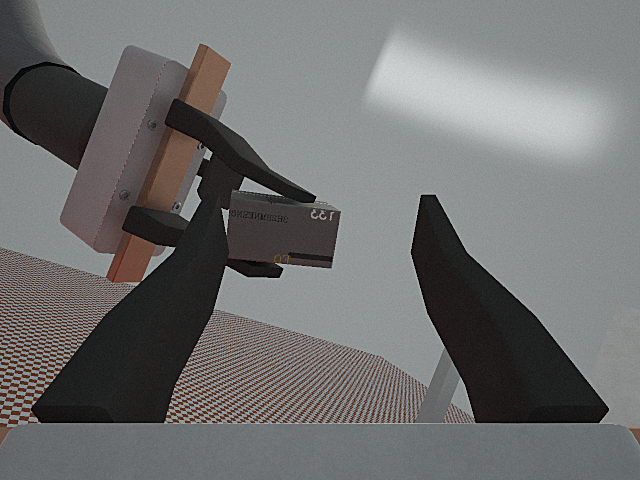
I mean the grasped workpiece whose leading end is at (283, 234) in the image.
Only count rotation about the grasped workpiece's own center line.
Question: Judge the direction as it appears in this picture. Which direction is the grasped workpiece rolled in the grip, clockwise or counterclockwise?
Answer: Counterclockwise

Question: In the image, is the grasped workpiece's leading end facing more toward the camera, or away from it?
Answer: Toward

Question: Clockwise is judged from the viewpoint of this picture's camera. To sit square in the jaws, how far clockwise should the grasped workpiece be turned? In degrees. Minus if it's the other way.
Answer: 16

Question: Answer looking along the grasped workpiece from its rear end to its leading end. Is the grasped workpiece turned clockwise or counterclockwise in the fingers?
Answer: Clockwise

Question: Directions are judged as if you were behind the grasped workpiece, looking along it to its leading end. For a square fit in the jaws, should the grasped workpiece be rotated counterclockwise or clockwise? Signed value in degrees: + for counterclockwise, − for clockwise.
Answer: 16
